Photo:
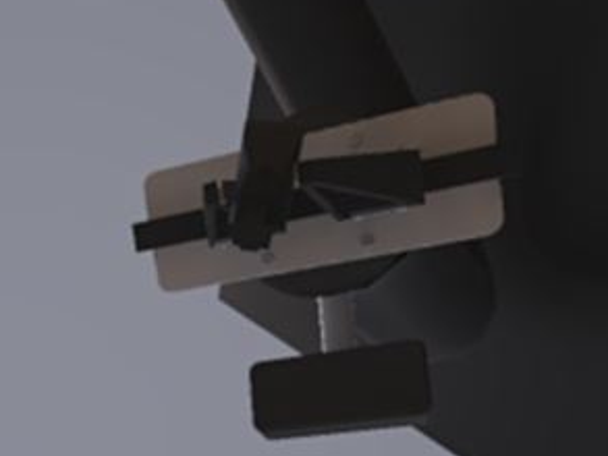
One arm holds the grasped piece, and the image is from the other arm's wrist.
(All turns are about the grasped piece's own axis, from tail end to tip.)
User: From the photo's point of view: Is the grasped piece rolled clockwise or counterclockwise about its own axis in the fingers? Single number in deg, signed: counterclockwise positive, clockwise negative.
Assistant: -19

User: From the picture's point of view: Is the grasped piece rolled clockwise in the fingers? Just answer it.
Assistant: yes
